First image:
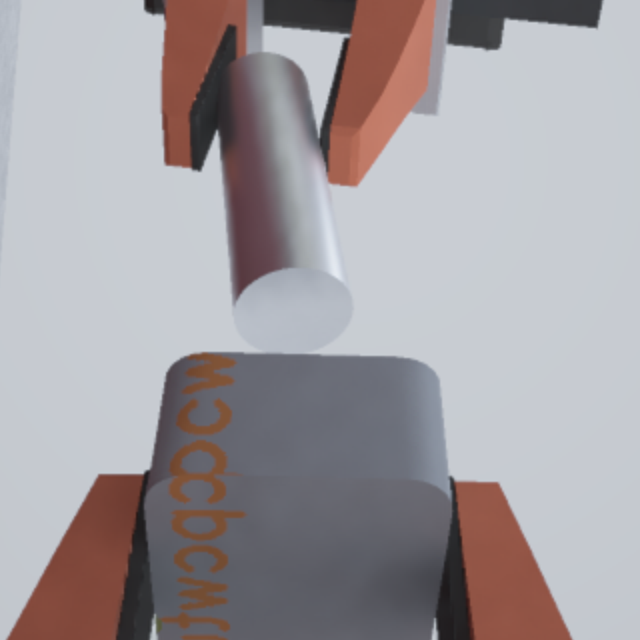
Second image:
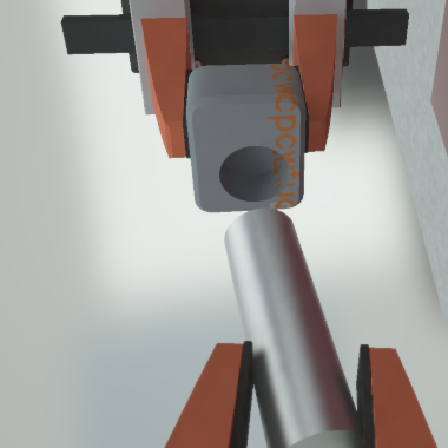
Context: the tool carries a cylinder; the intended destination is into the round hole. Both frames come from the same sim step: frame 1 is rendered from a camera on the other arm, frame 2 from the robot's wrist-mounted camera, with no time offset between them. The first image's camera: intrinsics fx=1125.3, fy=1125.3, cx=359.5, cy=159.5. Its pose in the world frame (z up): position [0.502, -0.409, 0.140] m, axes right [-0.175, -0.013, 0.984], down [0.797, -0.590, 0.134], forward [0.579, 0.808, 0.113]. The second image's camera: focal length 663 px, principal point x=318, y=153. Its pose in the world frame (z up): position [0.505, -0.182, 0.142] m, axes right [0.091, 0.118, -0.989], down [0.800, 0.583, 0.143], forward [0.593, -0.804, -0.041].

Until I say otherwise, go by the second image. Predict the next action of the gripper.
Swing the cylinder's tail end 7.6° to the left, pivoting on its tip. Move the cylinder 2.6 mm away from the viewer. Then push it straight in.
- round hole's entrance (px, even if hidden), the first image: x=287, y=484
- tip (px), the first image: x=294, y=312
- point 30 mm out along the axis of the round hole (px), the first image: x=295, y=309
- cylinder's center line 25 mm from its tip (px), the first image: x=277, y=200
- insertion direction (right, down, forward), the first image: [0.02, 0.59, -0.81]
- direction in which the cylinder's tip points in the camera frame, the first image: [0.15, 0.59, -0.79]
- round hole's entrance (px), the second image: x=254, y=174
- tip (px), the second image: x=259, y=235
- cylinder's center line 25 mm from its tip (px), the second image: x=282, y=318
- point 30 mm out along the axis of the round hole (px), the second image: x=260, y=254
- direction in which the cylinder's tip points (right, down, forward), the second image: [-0.25, -0.57, 0.78]
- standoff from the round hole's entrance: 26.6 mm
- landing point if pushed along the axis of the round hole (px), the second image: x=254, y=166
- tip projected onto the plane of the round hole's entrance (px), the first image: x=286, y=470
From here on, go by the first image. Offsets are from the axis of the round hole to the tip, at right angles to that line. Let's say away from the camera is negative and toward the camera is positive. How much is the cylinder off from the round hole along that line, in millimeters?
+2.6 mm
